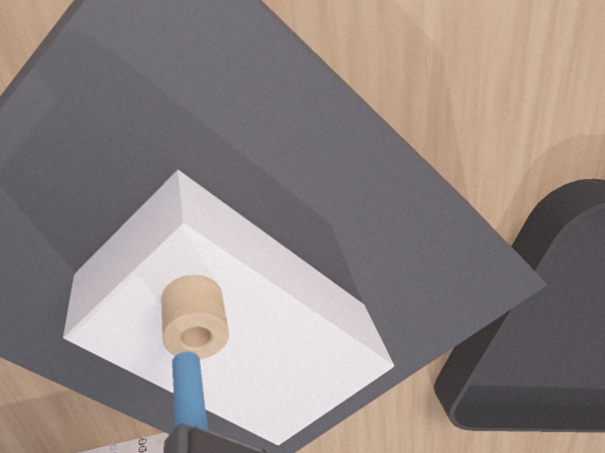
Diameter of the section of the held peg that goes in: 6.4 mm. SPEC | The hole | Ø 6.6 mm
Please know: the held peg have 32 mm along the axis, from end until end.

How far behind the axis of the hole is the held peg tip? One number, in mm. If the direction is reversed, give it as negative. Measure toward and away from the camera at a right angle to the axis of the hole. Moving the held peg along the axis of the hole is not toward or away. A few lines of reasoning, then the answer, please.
Leading end at (185, 361), hole at (196, 338)
Gap along the axis ≈ 0.2 mm
Pushed straight in, it lands at (185, 360)
Its miss has a component of 21.0 px away from the viewer
Scale that way ≈ 3.1 px/mm
Offset = 21.0 / 3.1 = 6.8 mm
Final answer: 6.8
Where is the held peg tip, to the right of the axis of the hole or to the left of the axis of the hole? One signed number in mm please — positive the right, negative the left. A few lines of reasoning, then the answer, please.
Leading end at (185, 361), hole at (196, 338)
Gap along the axis ≈ 0.2 mm
Pushed straight in, it lands at (185, 360)
Its miss has a component of 12.2 px to the left
Scale that way ≈ 4.55 px/mm
Offset = 12.2 / 4.55 = 2.7 mm
Final answer: -2.7
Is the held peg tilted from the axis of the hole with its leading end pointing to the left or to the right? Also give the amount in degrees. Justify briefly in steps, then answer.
Leading end at (185, 361)
10 mm back along its center line: (189, 401)
If it were straight, that would be at (189, 401)
The difference has a component of 0.1 px to the right
At about 4.85 px/mm, that's 0.1 / 4.85 = 0.0 mm
Its rear end leans asin(0.0 / 10) = 0° that way
Final answer: 0 degrees
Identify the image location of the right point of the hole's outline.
(211, 337)
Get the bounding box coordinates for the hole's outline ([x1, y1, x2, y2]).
[181, 327, 211, 349]
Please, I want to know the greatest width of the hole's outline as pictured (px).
30
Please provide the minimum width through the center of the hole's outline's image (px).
21
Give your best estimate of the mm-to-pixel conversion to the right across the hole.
4.6
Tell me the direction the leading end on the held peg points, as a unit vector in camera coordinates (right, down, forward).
[-0.08, -0.50, 0.86]
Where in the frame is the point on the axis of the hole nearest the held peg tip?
(196, 339)
